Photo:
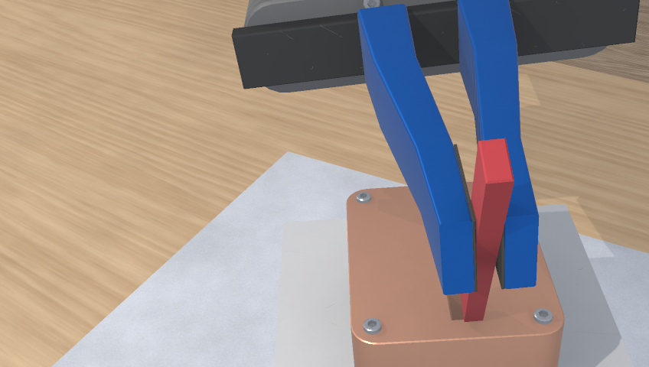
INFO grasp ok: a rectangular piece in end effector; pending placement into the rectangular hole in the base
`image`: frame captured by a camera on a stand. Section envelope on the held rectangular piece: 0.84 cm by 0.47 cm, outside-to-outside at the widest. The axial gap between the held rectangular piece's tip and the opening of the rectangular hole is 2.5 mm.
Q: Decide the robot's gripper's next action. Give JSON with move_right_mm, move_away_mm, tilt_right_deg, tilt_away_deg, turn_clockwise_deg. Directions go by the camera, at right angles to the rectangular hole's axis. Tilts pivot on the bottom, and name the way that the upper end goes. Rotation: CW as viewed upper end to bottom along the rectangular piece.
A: {"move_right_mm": -2.4, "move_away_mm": 2.6, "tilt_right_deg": -2, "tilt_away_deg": 25, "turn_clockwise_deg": 1}

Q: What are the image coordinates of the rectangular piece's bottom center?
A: (471, 305)

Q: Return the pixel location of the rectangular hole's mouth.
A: (461, 304)

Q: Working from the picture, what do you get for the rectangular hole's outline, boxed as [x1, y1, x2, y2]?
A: [447, 290, 475, 318]

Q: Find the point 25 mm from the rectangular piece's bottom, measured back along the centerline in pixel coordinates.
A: (477, 268)

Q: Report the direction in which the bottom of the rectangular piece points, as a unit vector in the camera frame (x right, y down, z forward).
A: [0.11, 0.47, 0.88]

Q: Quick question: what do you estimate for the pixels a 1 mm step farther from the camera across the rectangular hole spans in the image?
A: 2.8

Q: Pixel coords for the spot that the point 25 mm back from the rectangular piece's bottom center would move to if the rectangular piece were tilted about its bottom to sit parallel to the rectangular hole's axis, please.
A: (474, 229)

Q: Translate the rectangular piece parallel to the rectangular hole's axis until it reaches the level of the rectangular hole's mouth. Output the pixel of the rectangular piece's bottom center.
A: (470, 312)
